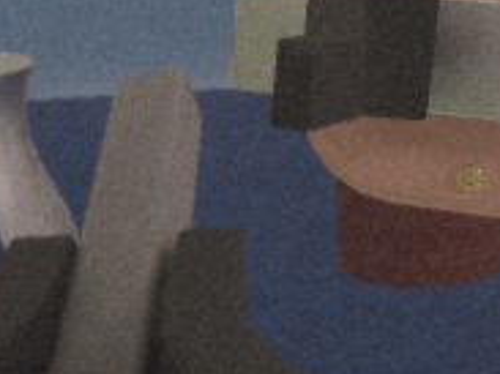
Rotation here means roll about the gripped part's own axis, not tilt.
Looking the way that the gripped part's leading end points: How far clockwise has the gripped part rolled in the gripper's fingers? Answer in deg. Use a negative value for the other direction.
-12
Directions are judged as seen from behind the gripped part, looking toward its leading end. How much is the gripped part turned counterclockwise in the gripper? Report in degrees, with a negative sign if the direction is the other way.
12
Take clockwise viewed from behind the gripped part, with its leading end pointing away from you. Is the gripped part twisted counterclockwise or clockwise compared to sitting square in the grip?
Counterclockwise
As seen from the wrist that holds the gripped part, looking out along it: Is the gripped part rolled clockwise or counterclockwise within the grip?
Counterclockwise
